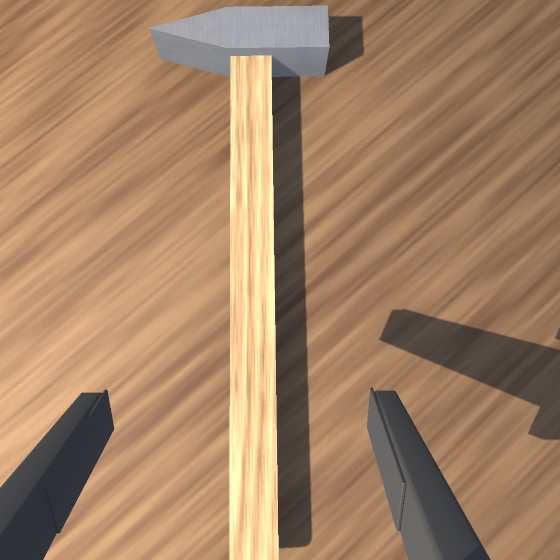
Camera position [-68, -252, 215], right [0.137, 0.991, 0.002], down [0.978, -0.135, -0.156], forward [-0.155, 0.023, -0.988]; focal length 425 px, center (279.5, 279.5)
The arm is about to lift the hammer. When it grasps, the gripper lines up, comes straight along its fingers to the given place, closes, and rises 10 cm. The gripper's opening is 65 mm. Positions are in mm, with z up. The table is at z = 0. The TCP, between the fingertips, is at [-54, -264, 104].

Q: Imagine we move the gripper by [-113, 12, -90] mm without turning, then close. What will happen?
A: It's held firmly, and lifts cleanly.

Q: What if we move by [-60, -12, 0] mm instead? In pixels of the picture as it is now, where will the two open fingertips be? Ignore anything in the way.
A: [50, 192] and [288, 191]

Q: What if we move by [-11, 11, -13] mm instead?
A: [163, 358] and [388, 356]

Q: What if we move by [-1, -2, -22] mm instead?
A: [133, 395] and [346, 394]
